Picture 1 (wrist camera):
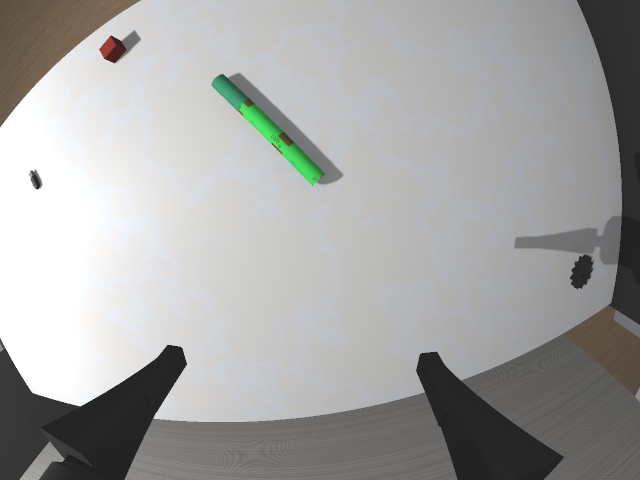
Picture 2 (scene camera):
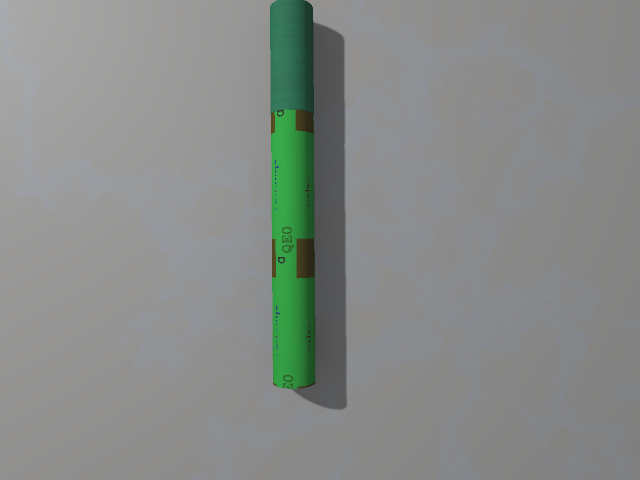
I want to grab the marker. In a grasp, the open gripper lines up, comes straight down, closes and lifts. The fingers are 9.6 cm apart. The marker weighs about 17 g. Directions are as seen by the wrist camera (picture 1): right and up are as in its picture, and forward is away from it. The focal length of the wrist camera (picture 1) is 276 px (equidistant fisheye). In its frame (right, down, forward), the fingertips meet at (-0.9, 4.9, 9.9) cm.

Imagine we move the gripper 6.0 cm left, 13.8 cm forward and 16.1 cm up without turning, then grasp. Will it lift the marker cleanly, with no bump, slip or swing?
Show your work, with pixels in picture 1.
Open fingertips: (200, 125) and (297, 118)
Their height above the table: 0.3 cm
Way in: clear.
The fingers overlap it by 1.3 cm from their tips.
Width at the pads: 3.0 cm
Once gripped, the pads press on it about 5° from head-on.
Weight: about 17 g
Center of mass: (265, 126), 1.0 cm horizontally from the middle of where it's gripped
The pads can hold that.
Answer: Yes.

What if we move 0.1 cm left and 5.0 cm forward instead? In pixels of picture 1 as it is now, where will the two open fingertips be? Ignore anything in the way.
(220, 323) and (386, 326)

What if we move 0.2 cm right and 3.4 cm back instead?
(147, 394) and (459, 405)

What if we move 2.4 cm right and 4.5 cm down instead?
(249, 443) and (452, 435)

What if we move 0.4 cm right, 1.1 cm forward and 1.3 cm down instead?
(206, 372) and (414, 377)
